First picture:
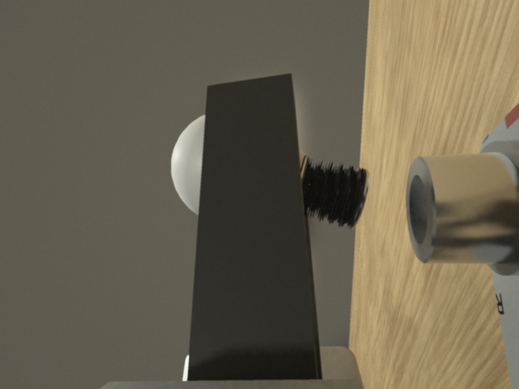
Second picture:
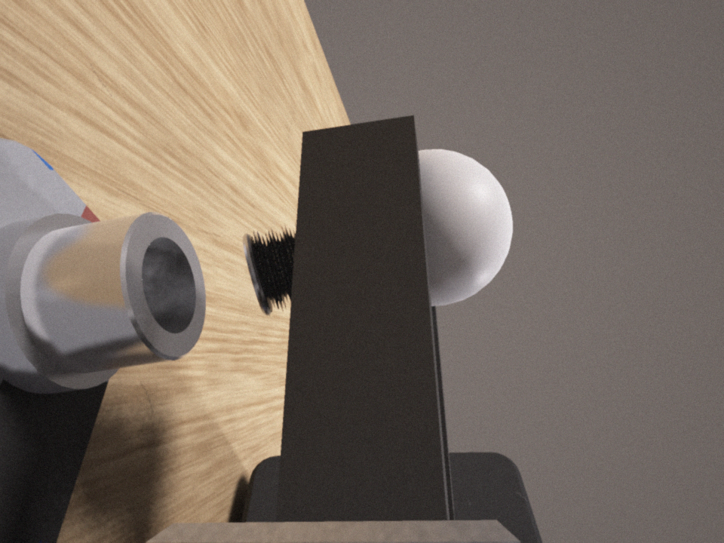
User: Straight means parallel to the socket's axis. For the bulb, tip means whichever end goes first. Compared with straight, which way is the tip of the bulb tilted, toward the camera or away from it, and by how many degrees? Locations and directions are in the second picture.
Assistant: Toward the camera, 15.5°

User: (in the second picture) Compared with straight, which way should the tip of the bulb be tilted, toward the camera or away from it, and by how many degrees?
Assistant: Away from the camera, 15.5°

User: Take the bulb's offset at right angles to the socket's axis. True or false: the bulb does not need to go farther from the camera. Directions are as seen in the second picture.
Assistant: True

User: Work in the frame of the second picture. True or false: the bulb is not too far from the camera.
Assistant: False

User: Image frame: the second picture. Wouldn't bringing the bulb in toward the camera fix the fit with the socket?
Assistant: Yes

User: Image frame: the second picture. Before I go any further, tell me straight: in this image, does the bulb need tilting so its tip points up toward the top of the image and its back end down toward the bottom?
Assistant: Yes
